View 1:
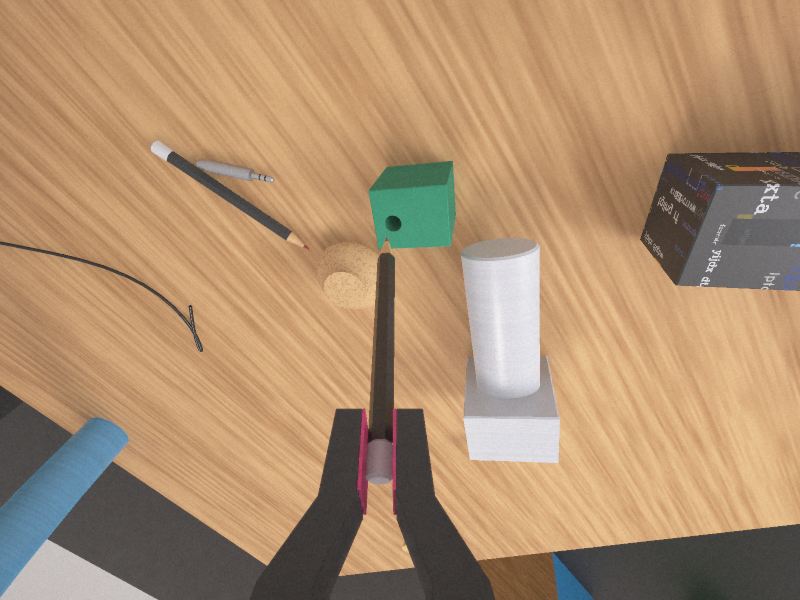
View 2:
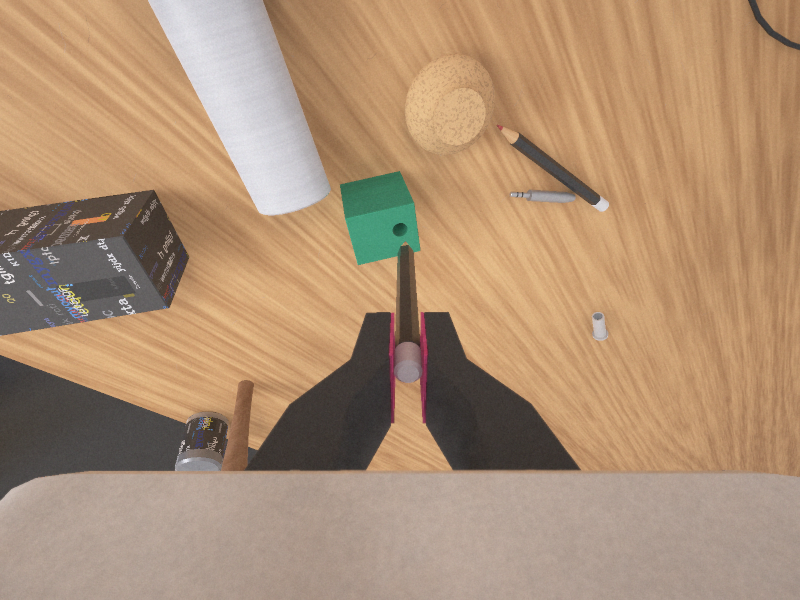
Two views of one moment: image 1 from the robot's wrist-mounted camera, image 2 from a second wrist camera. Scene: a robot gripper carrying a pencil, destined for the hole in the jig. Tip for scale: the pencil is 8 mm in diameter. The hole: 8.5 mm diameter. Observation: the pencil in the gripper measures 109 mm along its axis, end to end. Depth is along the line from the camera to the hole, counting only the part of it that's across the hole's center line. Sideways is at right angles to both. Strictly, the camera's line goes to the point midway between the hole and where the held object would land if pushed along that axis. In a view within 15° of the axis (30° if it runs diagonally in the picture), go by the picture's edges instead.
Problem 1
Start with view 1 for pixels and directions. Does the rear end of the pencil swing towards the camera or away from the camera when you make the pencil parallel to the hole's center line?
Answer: Towards

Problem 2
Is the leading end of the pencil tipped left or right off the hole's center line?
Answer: Left

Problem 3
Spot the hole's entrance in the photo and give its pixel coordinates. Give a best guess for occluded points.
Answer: (393, 223)

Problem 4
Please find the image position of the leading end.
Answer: (386, 238)

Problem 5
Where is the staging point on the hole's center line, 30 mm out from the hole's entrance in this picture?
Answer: (379, 250)

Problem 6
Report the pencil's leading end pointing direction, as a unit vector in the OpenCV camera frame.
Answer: [0.00, -0.74, 0.67]

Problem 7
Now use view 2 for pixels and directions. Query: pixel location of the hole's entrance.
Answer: (400, 229)

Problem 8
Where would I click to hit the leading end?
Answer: (405, 242)

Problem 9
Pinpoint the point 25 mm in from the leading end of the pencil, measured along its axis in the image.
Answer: (405, 259)

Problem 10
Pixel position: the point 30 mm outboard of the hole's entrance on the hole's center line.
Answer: (410, 260)

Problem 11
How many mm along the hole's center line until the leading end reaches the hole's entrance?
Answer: 14.7 mm

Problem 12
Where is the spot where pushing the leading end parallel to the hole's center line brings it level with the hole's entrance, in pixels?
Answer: (400, 227)

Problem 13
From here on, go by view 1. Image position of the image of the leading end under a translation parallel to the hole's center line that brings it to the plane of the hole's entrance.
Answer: (392, 225)

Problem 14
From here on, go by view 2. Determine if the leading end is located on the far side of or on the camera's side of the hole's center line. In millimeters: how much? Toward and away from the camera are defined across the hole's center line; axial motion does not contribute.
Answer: 1.1 mm to the camera's side

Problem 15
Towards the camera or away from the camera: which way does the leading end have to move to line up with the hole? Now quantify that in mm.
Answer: 1.1 mm away
